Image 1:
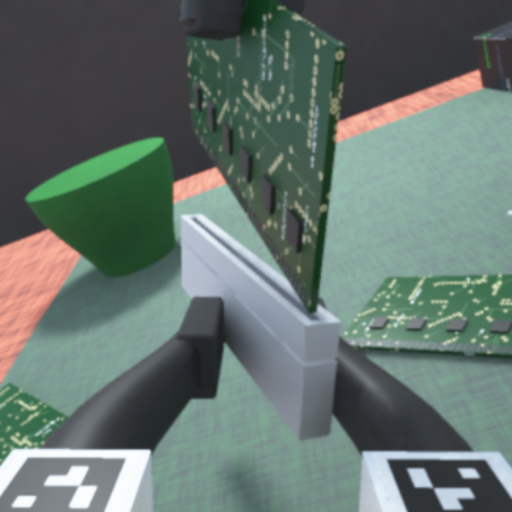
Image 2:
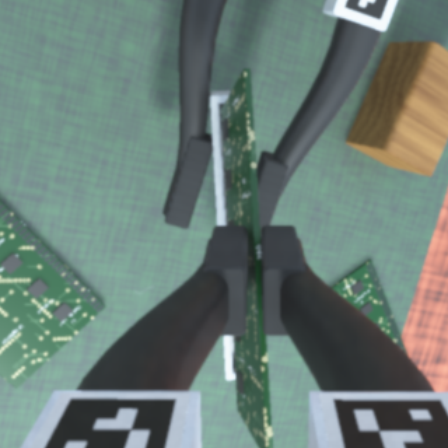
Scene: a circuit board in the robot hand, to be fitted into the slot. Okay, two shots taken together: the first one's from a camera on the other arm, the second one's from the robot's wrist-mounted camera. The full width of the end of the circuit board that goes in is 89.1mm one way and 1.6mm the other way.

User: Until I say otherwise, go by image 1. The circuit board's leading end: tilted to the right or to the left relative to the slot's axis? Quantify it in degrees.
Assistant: 1 deg right
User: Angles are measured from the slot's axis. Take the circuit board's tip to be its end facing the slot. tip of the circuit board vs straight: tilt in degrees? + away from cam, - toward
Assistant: +18°
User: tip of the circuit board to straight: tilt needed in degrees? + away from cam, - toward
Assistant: -18°
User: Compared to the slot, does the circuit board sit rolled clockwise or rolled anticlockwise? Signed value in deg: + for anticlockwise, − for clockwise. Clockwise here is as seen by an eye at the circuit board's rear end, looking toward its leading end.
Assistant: -1
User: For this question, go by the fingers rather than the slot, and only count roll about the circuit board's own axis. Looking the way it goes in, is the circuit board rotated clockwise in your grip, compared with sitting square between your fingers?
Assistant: No
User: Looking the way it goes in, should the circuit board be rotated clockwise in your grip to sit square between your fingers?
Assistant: Yes
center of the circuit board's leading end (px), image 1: (239, 199)
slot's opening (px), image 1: (238, 253)
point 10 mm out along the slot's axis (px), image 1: (239, 213)
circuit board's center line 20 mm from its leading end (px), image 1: (240, 116)
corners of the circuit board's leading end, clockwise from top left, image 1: (193, 131), (198, 131), (312, 305), (304, 307)
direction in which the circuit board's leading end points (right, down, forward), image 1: [-0.02, 0.77, 0.63]
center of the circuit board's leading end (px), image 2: (231, 259)
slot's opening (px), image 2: (229, 246)
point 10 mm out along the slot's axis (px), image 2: (230, 256)
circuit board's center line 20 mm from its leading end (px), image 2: (241, 261)
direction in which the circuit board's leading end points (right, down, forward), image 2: [-0.16, 0.04, 0.99]
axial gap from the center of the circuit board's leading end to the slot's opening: 13 mm
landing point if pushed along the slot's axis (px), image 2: (229, 246)
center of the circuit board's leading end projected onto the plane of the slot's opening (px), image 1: (238, 253)
